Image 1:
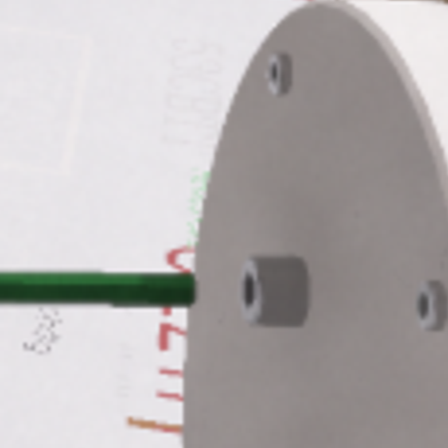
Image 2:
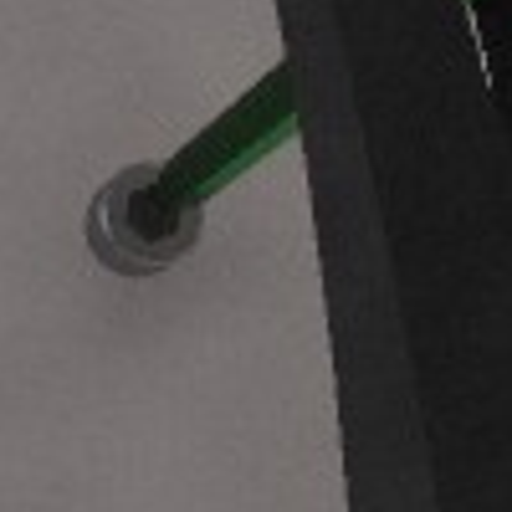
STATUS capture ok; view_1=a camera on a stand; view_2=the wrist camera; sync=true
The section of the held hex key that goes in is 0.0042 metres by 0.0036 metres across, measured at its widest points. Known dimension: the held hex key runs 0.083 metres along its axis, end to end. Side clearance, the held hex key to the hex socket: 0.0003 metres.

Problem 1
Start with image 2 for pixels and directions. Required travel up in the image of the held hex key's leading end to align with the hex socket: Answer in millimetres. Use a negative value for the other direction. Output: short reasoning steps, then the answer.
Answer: Tip at [181, 184], hex socket at [153, 212]
Gap along the axis ≈ 6.3 mm
Pushed straight in, it lands at [161, 200]
Its miss has a component of 11.7 px up in the image
Scale that way ≈ 12.86 px/mm
Offset = 11.7 / 12.86 = 0.9 mm
Answer: -0.9
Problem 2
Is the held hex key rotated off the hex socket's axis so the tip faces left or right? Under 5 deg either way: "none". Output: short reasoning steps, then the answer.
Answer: Tip at [181, 184]
20 mm back along its center line: [252, 127]
If it were straight, that would be at [256, 125]
The difference has a component of 4.1 px left
At about 14.39 px/mm, that's 4.1 / 14.39 = 0.3 mm
Its tail end leans asin(0.3 / 20) = 1° that way, so its tip points right
Answer: none
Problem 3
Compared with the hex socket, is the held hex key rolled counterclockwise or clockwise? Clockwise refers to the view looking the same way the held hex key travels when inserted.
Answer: Clockwise
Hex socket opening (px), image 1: [248, 290]
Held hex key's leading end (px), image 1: [193, 290]
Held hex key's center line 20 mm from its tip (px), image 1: [26, 288]
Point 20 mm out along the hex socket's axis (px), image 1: [81, 286]
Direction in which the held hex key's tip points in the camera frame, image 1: [0.99, 0.03, 0.13]
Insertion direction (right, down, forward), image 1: [0.99, 0.04, 0.12]
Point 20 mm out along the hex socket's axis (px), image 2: [223, 159]
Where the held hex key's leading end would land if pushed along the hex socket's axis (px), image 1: [246, 291]
